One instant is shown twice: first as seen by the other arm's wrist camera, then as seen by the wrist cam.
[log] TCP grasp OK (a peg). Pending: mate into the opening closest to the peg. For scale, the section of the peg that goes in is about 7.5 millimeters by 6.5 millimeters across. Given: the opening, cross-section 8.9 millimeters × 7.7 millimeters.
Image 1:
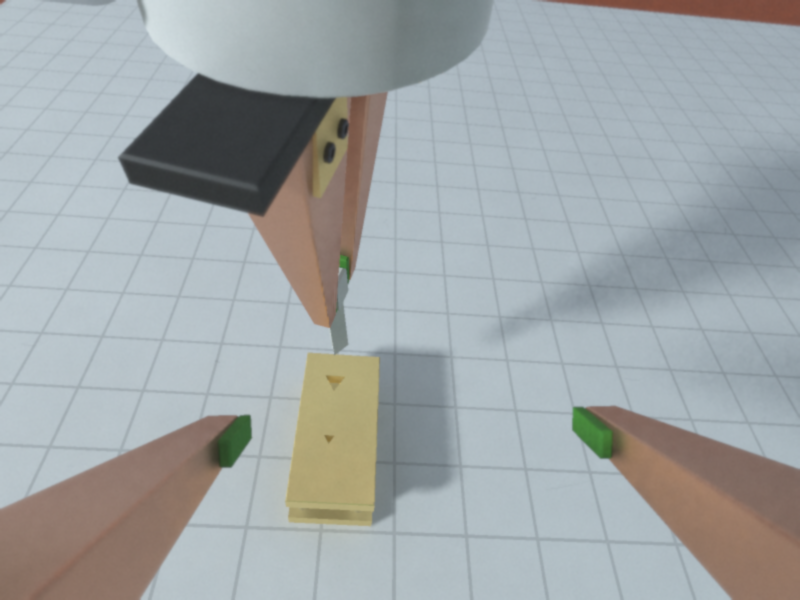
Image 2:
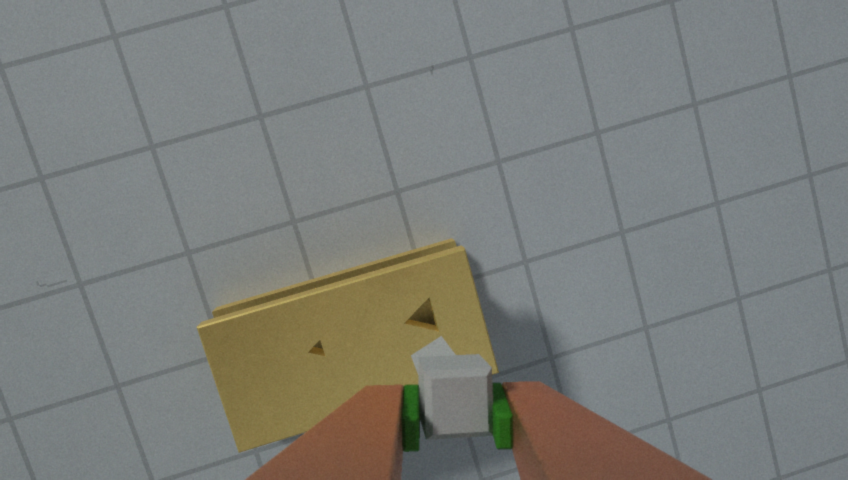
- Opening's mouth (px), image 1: (335, 380)
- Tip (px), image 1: (337, 347)
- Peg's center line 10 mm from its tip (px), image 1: (335, 331)
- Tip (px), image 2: (431, 354)
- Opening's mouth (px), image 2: (424, 317)
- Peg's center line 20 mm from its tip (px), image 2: (442, 374)
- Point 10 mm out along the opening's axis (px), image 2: (428, 327)
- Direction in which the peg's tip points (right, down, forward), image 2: [-0.09, -0.01, 1.00]
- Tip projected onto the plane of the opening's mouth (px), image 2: (419, 323)
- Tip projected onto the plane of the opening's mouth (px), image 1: (337, 383)
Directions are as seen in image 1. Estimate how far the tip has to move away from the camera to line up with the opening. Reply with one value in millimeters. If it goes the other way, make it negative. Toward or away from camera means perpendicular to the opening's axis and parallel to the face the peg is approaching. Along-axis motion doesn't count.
2
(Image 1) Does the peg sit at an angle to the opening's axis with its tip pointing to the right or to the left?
Right
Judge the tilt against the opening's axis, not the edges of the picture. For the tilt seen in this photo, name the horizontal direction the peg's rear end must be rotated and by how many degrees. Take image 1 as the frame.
Right, 6°
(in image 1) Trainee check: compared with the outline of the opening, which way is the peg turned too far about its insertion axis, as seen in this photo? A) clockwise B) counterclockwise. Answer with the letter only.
A
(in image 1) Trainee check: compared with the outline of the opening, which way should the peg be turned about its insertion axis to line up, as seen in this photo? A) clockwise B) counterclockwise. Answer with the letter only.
B
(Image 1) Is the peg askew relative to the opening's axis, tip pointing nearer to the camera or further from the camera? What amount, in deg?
Nearer, 1°
